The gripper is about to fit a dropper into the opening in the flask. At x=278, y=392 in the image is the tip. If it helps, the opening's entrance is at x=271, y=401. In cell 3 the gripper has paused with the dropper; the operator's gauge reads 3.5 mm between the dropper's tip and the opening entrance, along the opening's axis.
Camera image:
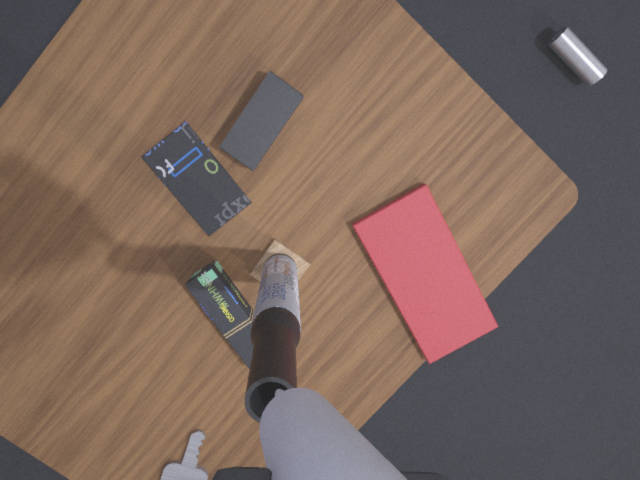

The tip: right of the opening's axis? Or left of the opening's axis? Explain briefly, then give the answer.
Tip at x=278, y=392, opening at x=271, y=401
Gap along the axis ≈ 3.5 mm
Pushed straight in, it lands at x=279, y=385
Its miss has a component of 7.3 px right
Scale that way ≈ 3.89 px/mm
Offset = 7.3 / 3.89 = 1.9 mm
Answer: Right
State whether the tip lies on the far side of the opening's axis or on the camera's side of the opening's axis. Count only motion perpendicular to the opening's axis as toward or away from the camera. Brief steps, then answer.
Tip at x=278, y=392, opening at x=271, y=401
Gap along the axis ≈ 3.5 mm
Pushed straight in, it lands at x=279, y=385
Its miss has a component of 16.1 px towards the camera
Scale that way ≈ 3.53 px/mm
Offset = 16.1 / 3.53 = 4.6 mm
Answer: Camera's side
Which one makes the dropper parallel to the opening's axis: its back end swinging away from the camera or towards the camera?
Away
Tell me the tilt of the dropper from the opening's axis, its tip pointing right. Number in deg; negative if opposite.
-6
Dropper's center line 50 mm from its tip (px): x=313, y=454
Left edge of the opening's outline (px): x=249, y=400
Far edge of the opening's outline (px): x=270, y=420
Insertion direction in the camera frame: [-0.06, -0.21, 0.98]
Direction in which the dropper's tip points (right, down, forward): [-0.18, 0.13, 0.97]
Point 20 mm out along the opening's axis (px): x=267, y=451
